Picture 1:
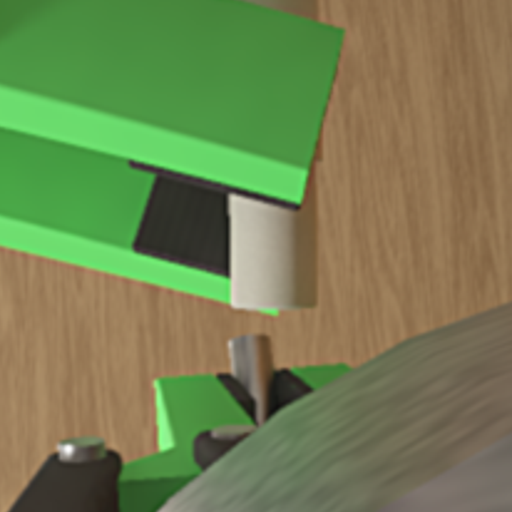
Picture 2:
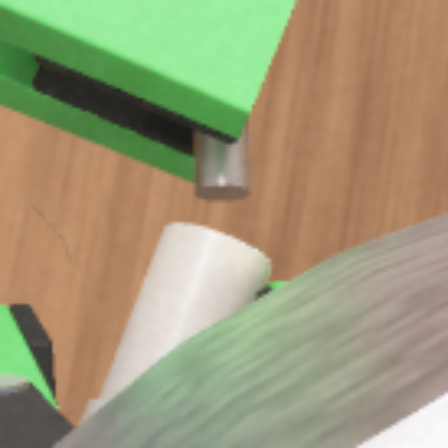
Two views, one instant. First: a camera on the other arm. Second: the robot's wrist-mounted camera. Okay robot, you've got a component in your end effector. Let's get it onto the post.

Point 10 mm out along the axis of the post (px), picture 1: (242, 273)
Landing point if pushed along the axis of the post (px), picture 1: (278, 338)
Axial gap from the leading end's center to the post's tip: 4.6 mm

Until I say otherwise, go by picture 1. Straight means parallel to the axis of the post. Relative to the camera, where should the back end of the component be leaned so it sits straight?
Away from the camera

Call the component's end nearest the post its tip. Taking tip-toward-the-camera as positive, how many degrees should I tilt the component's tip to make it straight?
20 degrees
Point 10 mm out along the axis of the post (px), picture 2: (224, 285)

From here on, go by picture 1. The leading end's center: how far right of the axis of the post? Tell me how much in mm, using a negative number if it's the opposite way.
4.1

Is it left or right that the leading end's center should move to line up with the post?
Left
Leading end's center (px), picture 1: (274, 306)
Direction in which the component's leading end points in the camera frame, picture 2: [0.37, -0.92, 0.14]
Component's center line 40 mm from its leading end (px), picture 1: (270, 27)
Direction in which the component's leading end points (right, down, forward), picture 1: [0.02, 0.99, 0.10]
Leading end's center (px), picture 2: (219, 246)
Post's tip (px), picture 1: (249, 340)
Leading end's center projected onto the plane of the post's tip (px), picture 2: (218, 204)
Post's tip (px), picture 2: (222, 193)
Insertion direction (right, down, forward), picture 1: [0.07, 0.96, -0.25]
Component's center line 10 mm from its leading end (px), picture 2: (186, 331)

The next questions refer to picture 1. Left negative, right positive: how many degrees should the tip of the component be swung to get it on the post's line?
7°

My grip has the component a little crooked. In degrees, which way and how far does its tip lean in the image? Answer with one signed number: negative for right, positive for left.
7°

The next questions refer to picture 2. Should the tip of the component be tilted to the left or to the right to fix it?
The tip should be tilted to the left.

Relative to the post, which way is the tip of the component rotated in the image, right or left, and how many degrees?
Right, 21 degrees
